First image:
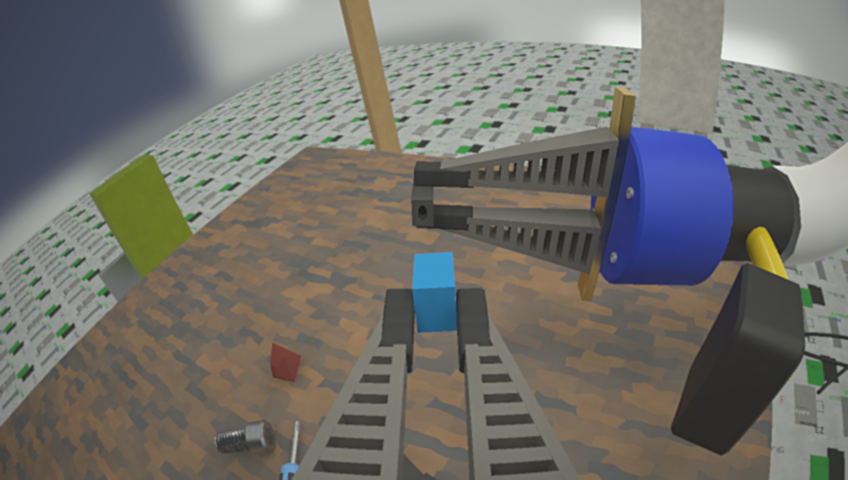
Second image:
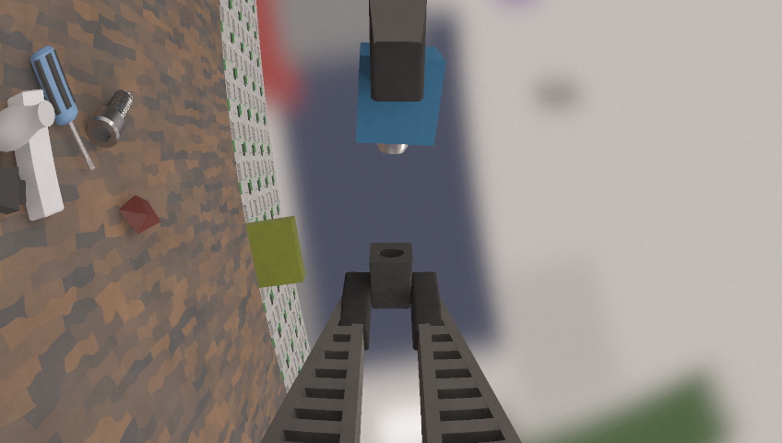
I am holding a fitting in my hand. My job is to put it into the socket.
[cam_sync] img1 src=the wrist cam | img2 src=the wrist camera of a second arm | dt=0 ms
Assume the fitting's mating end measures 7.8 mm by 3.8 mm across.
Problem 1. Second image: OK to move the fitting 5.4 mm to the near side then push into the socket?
Not yet. That move goes the wrong way. Tilt the fitting's rear end 4.4° left, pivoting on its tip. Turn it 3.3° clockwise, as seen from its rear end. Shift the fitting 5.4 mm to the far side. Then slide it straight in.
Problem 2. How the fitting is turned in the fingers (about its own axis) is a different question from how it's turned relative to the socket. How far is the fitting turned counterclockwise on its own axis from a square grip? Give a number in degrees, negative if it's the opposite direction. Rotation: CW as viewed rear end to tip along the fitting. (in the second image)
3.3
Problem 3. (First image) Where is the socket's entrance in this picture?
[422, 213]
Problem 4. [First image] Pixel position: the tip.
[435, 266]
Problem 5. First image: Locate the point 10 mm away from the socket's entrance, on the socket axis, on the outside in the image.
[422, 225]
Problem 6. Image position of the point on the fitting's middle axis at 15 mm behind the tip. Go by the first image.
[435, 290]
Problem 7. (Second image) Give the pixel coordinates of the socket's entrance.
[390, 252]
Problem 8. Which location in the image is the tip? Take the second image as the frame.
[391, 151]
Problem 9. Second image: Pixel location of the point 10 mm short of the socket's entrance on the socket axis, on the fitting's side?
[390, 228]
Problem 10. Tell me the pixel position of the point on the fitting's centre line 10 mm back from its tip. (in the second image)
[395, 114]
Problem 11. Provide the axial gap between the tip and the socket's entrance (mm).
39.2
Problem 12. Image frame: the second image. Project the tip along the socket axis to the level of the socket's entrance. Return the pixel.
[391, 264]
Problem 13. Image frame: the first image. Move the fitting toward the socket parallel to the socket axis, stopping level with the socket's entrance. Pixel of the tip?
[434, 212]
